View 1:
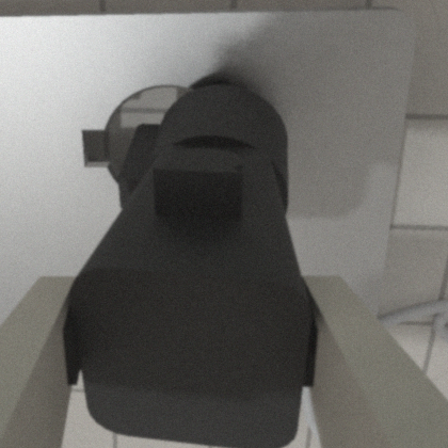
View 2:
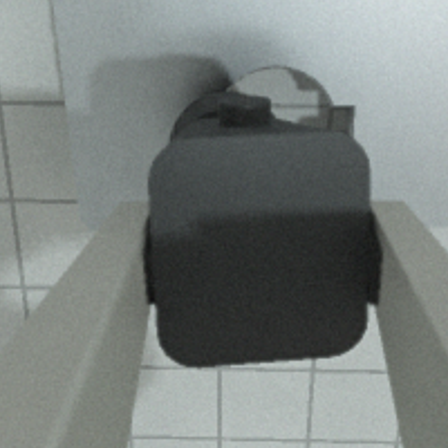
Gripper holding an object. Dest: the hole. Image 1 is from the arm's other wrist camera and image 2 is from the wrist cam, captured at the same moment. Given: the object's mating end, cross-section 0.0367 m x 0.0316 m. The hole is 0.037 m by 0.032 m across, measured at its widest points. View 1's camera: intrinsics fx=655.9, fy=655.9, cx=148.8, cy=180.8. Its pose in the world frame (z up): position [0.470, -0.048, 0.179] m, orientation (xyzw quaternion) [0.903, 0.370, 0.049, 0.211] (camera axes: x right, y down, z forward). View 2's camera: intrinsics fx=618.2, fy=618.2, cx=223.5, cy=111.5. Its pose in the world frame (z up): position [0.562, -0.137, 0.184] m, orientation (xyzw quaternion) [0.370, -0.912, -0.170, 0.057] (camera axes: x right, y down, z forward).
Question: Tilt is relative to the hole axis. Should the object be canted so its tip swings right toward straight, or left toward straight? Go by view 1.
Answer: Left

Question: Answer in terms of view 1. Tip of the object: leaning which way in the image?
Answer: Right

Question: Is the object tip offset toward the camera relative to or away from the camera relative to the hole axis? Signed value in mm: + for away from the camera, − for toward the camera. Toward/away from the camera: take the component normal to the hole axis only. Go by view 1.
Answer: -4.5

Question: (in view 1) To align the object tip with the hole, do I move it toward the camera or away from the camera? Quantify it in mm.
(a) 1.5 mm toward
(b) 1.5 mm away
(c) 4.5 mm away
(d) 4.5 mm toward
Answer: c

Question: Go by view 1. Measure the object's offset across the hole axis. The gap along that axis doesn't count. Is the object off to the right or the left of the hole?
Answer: It's off to the right.

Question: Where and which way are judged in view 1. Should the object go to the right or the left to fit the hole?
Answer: It should go to the left.

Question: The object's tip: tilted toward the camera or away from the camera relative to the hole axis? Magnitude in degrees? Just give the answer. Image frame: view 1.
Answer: Toward, 9°
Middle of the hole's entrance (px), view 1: (167, 148)
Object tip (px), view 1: (222, 140)
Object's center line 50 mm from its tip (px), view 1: (201, 277)
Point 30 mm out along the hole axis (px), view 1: (161, 199)
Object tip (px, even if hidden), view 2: (226, 146)
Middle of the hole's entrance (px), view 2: (275, 124)
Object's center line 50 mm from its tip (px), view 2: (247, 209)
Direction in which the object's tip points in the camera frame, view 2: [-0.08, -0.19, 0.98]
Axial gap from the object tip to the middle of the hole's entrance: 5.5 mm
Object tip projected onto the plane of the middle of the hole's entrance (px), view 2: (226, 138)
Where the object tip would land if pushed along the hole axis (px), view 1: (221, 132)
